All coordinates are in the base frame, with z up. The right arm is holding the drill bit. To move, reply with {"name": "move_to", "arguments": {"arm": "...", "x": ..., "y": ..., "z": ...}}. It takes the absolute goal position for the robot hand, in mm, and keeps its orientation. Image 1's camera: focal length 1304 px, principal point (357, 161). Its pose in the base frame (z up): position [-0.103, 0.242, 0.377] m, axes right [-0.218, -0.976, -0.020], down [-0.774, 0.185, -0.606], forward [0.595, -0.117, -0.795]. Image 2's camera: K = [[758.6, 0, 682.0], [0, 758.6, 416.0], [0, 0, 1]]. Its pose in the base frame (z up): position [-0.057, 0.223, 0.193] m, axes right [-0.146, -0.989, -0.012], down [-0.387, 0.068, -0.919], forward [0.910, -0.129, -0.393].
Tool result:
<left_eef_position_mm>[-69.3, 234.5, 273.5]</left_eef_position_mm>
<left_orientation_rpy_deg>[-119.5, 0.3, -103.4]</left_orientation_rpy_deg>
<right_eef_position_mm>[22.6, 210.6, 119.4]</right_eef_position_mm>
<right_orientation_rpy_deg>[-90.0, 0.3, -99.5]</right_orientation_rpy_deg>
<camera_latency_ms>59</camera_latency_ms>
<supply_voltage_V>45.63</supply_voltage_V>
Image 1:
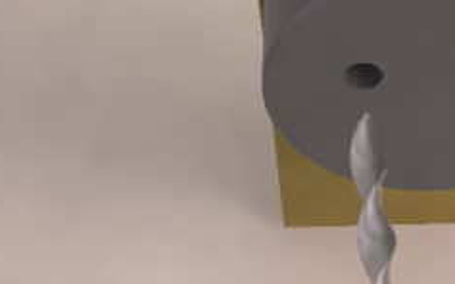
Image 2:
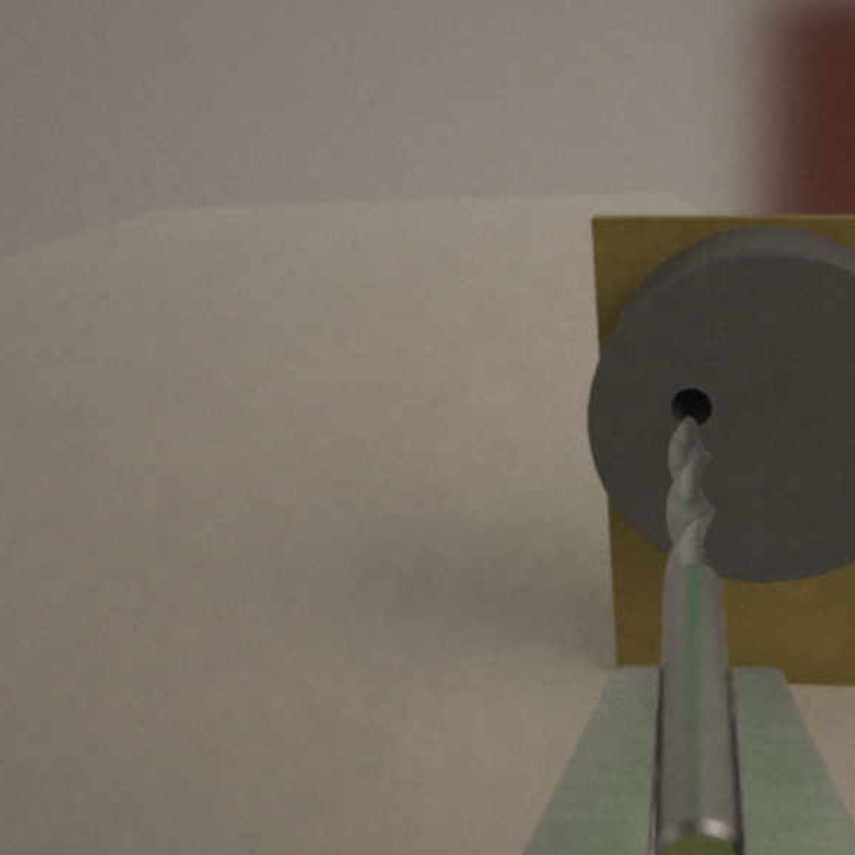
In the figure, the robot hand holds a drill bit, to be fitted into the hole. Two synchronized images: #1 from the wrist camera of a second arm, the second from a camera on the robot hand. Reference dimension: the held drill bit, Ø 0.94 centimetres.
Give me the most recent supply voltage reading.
45.63 V

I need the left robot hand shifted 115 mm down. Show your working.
Now at [-69.3, 234.5, 273.5]
Move by [0.0, 0.0, -115.0]
x: -69.3 + 0.0 = -69.3
y: 234.5 + 0.0 = 234.5
z: 273.5 - 115.0 = 158.5
Answer: {"name": "move_to", "arguments": {"arm": "left", "x": -69.3, "y": 234.5, "z": 158.5}}

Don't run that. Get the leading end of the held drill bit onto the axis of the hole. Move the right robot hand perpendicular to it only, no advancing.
{"name": "move_to", "arguments": {"arm": "right", "x": 22.7, "y": 210.9, "z": 119.3}}
